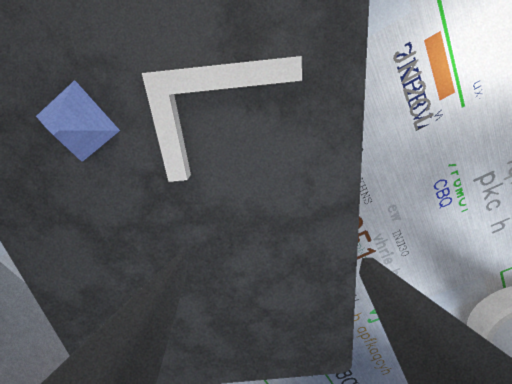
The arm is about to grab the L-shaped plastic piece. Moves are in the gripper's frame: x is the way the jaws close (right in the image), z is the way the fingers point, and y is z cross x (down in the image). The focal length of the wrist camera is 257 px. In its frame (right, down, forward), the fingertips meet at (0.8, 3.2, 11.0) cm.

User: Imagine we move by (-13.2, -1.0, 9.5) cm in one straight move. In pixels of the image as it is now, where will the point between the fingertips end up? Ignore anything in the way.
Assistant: (87, 170)

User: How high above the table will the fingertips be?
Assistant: 2.1 cm

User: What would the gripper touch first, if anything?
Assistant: Nothing

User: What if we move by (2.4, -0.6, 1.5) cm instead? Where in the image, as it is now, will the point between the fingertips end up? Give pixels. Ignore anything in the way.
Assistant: (322, 235)

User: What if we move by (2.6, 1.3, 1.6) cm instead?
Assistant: (320, 266)

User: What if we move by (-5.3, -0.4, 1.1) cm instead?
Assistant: (156, 242)

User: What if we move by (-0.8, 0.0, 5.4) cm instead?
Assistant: (254, 208)

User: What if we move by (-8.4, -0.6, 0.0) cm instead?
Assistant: (71, 254)

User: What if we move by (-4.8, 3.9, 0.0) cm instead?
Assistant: (171, 329)

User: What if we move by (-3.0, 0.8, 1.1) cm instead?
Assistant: (208, 264)
